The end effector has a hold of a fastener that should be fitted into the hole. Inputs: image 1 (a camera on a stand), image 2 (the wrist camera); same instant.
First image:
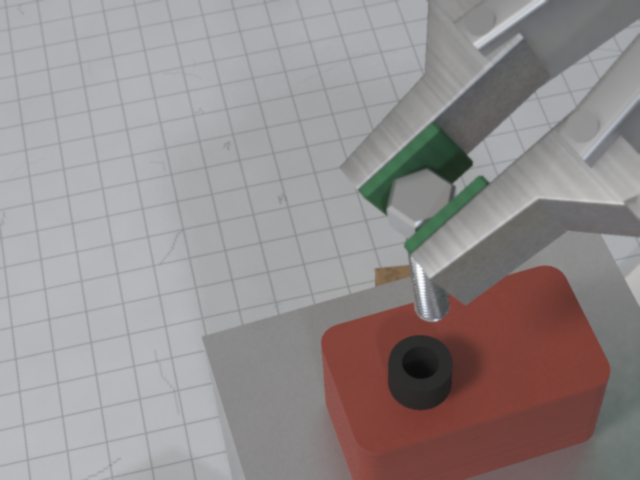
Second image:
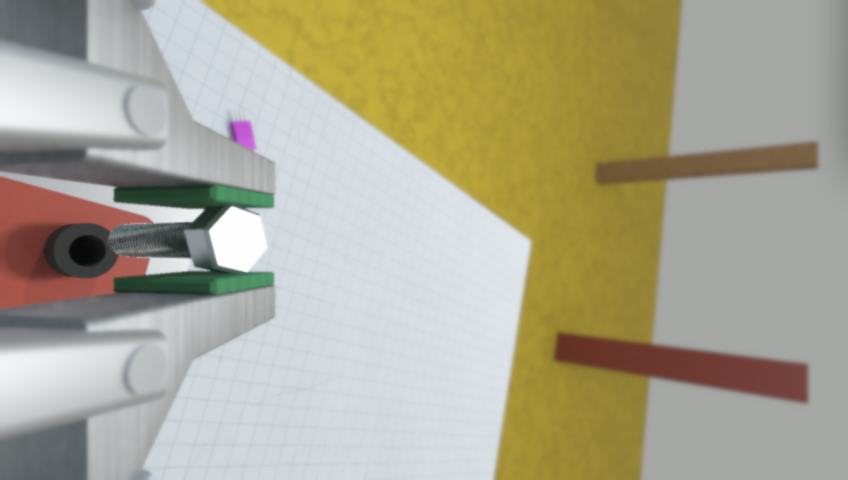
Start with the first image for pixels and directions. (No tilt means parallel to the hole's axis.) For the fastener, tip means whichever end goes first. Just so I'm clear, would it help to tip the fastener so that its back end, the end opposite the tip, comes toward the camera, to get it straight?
No
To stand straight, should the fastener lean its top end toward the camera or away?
away
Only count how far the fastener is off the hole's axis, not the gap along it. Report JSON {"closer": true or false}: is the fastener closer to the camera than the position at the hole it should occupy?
{"closer": true}
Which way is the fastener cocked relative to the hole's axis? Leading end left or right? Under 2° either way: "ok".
Right
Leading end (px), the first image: [432, 306]
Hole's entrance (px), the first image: [420, 362]
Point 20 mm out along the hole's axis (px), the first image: [423, 303]
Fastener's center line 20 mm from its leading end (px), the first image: [426, 244]
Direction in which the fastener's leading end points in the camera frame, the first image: [0.12, 0.53, 0.84]
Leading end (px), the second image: [125, 240]
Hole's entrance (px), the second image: [87, 250]
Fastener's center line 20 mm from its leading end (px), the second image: [186, 240]
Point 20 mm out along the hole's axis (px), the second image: [124, 252]
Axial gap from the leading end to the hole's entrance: 21.5 mm
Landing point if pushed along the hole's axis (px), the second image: [86, 240]
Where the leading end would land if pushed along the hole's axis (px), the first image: [428, 370]
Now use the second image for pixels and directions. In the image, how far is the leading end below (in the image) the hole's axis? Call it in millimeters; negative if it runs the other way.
-2.2
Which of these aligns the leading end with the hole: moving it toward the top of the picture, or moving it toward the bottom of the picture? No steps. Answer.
Down
